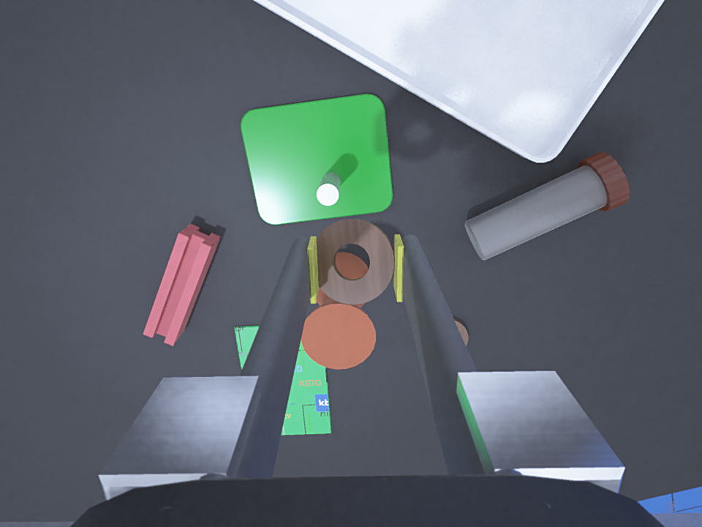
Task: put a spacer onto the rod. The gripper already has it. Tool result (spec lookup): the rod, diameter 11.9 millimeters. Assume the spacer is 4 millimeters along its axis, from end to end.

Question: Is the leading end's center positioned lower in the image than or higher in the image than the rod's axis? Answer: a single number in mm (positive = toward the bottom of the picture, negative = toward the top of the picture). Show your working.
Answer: Leading end at [353, 261], rod at [327, 194]
Gap along the axis ≈ 76.3 mm
Pushed straight on, it lands at [353, 211]
Its miss has a component of 16.9 px toward the bottom of the picture
Scale that way ≈ 1.78 px/mm
Offset = 16.9 / 1.78 = 9.5 mm
Answer: 9.5

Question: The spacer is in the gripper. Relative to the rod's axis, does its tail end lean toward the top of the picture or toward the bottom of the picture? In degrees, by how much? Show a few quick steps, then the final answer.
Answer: Leading end at [353, 261]
10 mm back along its center line: [348, 264]
If it were straight, that would be at [353, 270]
The difference has a component of 6.1 px toward the top of the picture
At about 2.5 px/mm, that's 6.1 / 2.5 = 2.4 mm
Its tail end leans asin(2.4 / 10) = 14° that way, so its leading end points toward the bottom of the picture
Answer: up, 14°

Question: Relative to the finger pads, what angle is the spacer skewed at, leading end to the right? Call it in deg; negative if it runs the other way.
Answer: 10

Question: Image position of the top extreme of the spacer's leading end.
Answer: [355, 219]

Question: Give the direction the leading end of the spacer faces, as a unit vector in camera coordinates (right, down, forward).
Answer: [0.19, -0.12, 0.97]
